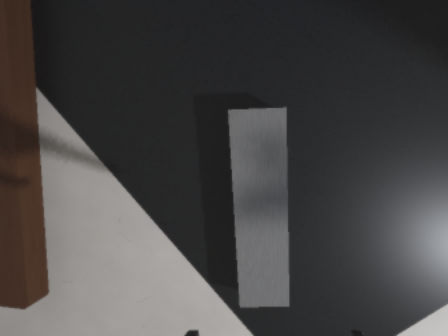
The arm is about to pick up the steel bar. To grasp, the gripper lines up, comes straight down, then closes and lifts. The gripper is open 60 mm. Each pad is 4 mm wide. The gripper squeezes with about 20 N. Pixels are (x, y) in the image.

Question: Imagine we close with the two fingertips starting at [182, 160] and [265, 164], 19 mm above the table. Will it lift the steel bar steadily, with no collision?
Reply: No.
